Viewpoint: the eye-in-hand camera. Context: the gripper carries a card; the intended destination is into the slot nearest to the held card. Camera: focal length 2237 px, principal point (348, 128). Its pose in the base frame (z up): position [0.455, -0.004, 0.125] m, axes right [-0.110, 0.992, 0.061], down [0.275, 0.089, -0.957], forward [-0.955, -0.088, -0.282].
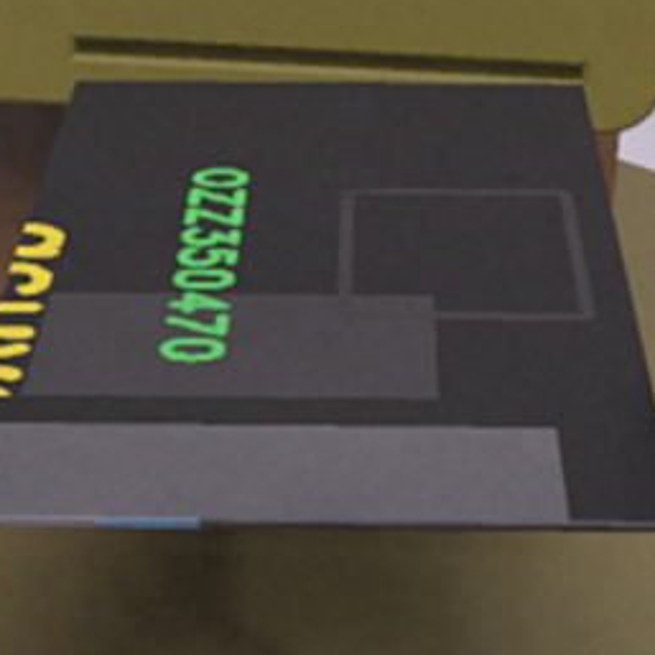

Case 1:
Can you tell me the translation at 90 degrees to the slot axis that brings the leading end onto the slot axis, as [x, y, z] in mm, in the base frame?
[0.0, -0.1, 2.0]
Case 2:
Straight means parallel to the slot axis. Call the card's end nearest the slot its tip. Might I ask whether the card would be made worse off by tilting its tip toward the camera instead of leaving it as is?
Yes
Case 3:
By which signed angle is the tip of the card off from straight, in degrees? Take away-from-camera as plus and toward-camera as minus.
-6°
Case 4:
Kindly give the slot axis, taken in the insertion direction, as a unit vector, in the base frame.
[-0.99, -0.13, 0.00]
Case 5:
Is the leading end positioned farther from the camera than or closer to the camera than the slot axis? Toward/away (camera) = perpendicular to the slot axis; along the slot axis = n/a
farther
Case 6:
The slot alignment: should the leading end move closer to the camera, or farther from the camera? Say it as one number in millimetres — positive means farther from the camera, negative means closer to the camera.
-2
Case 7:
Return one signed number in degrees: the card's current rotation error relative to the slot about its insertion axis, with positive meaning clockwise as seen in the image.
-3
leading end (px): (329, 85)
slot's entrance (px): (329, 62)
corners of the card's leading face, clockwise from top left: (89, 79), (570, 82), (569, 90), (90, 87)
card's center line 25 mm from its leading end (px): (324, 179)
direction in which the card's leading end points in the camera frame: [0.01, -0.38, 0.92]
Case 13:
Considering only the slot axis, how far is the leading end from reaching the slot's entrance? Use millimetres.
Can't tell exactly when looking along the axis: about 0 to 22 mm. A side view would settle it.
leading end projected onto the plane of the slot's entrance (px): (329, 79)
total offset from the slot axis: 2 mm
